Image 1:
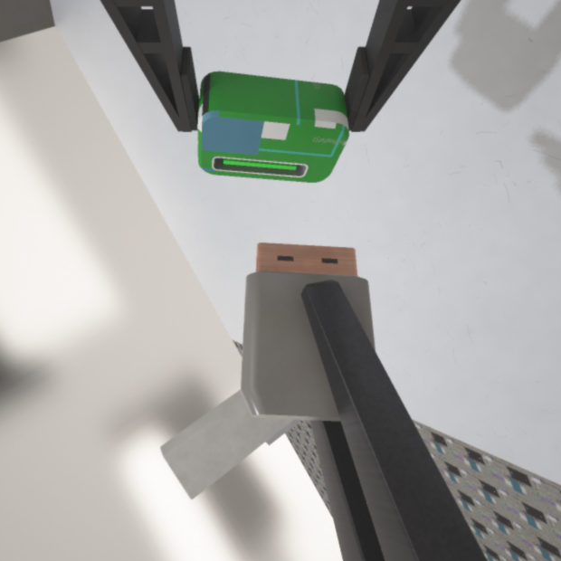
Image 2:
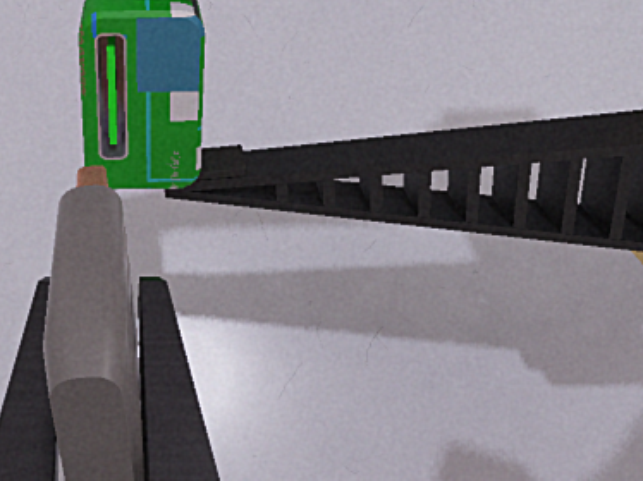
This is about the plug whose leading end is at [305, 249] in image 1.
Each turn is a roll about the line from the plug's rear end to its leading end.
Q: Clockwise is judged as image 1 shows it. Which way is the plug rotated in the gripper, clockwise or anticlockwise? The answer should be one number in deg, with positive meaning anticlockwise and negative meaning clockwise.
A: 7
